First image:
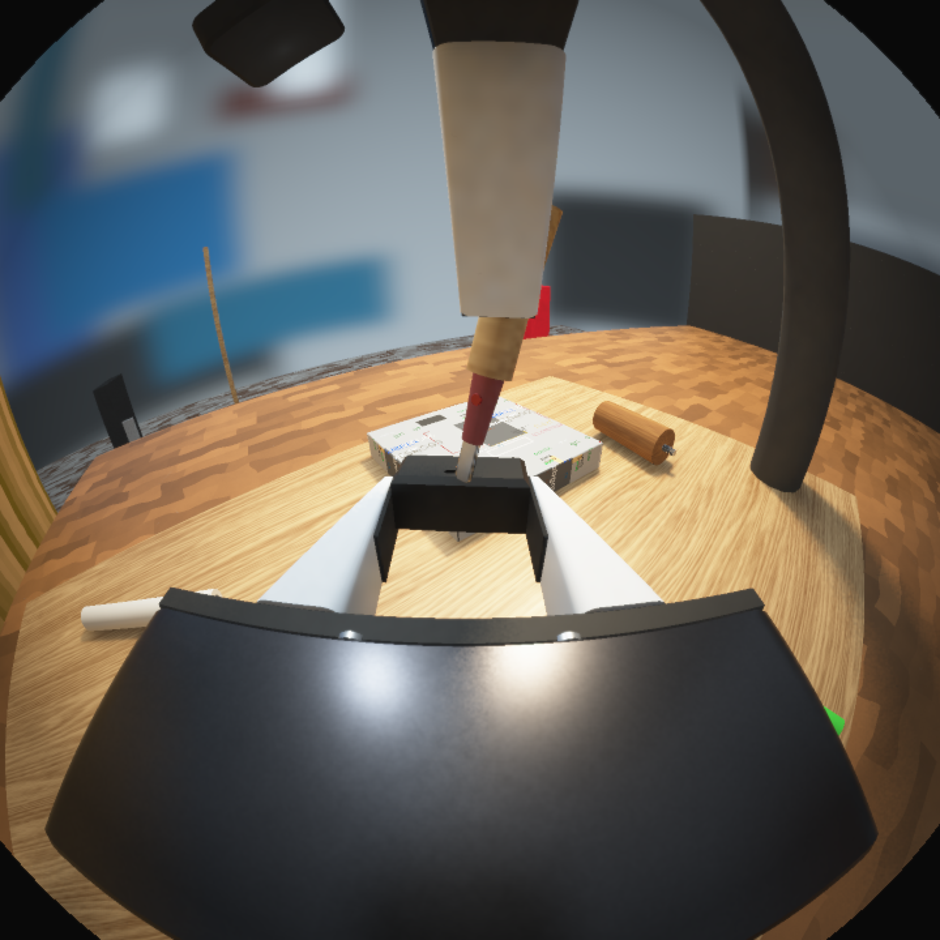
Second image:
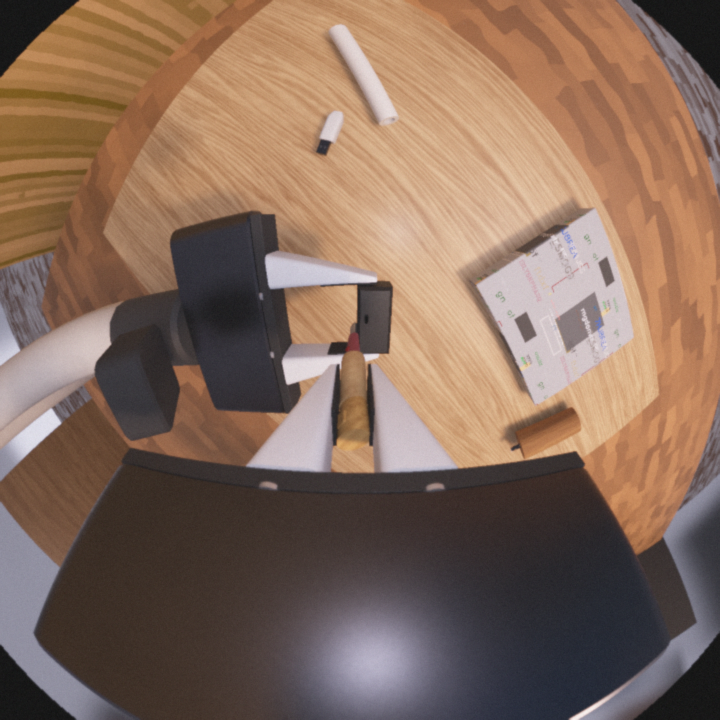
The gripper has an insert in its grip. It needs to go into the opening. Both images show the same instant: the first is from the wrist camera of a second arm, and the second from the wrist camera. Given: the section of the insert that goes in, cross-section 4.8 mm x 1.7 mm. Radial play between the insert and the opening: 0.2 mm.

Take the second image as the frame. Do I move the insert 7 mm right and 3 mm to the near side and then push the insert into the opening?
No. Tilt the insert's tail end 13 deg to the near side, pivoting on its tip. Twist it 31 deg counterclockwise, as seen from its tail end. Then make that move, and push it straight in.
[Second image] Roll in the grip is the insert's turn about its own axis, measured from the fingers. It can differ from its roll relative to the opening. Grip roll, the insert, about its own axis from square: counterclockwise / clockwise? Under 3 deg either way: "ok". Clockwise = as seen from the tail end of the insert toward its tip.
Clockwise
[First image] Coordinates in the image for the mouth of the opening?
(453, 471)
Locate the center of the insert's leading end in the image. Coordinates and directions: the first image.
(462, 479)
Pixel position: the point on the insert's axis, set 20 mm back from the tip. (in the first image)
(481, 403)
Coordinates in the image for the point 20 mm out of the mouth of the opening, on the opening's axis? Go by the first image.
(452, 398)
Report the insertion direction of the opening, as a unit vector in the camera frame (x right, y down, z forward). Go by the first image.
[0.00, 0.91, 0.41]
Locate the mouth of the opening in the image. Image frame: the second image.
(366, 319)
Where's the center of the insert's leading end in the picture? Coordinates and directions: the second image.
(353, 324)
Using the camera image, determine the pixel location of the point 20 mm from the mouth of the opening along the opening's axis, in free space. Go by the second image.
(367, 334)
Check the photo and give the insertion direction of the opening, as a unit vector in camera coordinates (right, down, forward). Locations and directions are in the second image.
[0.00, -0.48, 0.88]
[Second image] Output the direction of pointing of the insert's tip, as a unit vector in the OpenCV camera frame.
[-0.01, -0.66, 0.75]
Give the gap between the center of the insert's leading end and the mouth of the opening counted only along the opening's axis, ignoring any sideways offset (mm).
1
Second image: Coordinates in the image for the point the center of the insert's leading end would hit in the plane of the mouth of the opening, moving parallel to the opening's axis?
(353, 324)
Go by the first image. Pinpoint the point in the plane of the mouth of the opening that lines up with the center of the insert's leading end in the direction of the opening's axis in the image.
(462, 482)
